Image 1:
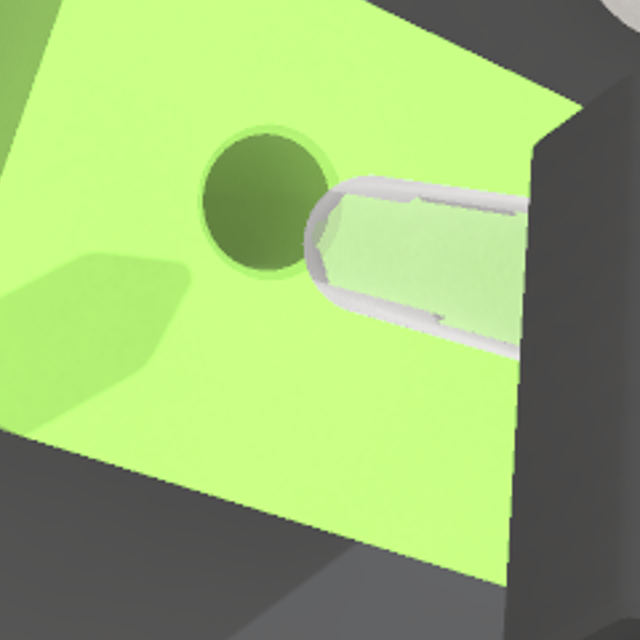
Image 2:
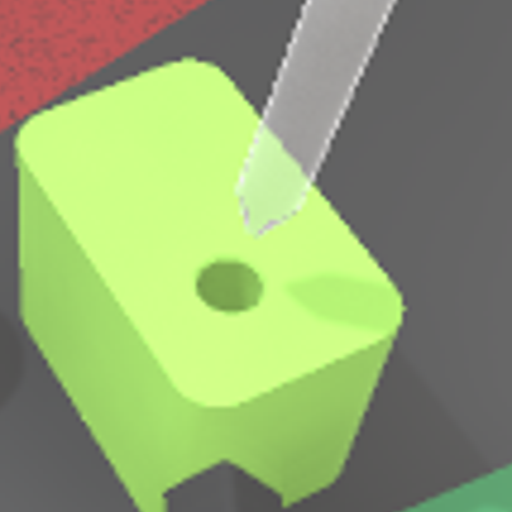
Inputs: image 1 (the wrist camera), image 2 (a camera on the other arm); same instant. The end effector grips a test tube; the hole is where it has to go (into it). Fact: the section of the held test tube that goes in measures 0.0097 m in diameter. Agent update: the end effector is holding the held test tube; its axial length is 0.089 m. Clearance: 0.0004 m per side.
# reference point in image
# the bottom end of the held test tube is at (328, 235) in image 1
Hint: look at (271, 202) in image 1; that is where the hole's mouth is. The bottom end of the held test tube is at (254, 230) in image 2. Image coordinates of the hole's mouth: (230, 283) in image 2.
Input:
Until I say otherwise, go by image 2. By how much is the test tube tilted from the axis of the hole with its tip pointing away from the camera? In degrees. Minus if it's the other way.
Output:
2

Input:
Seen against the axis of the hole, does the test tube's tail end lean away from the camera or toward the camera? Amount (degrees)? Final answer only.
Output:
Toward, 2°

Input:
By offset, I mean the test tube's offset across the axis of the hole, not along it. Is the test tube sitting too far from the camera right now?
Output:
Yes

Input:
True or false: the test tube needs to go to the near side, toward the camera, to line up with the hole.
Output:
True

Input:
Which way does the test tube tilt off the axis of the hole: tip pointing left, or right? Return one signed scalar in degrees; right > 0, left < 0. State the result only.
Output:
-7
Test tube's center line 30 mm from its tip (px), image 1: (493, 271)
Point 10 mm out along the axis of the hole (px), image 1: (329, 206)
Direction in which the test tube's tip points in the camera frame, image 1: [-0.51, -0.15, 0.84]
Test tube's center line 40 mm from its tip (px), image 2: (336, 33)
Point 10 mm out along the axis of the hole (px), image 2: (238, 242)
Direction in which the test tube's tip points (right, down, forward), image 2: [-0.10, 0.43, 0.90]
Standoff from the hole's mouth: 12 mm
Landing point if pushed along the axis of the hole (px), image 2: (244, 279)
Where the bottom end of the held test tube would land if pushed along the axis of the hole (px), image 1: (258, 229)

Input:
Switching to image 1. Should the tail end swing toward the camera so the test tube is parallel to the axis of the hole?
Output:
No

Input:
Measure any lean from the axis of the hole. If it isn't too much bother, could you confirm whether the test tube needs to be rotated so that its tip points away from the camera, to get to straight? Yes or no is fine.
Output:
No
